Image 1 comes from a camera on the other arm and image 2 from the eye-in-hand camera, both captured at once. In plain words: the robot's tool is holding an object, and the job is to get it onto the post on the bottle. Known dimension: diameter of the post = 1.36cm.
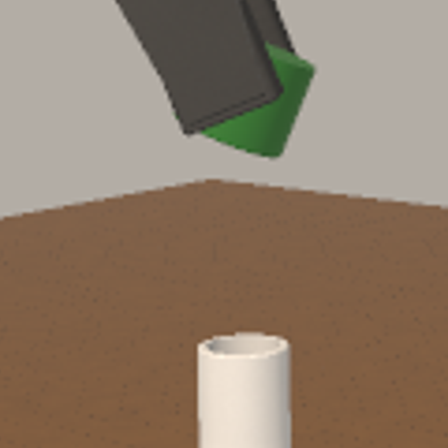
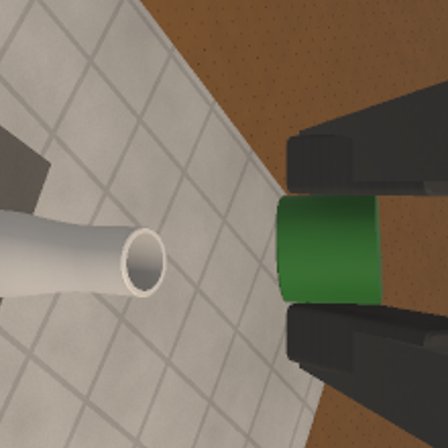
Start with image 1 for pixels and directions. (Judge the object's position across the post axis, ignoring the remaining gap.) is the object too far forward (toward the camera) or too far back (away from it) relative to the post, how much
too far back, 4 mm

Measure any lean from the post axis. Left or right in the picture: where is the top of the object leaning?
Right

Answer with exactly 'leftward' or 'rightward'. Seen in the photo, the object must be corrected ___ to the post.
rightward
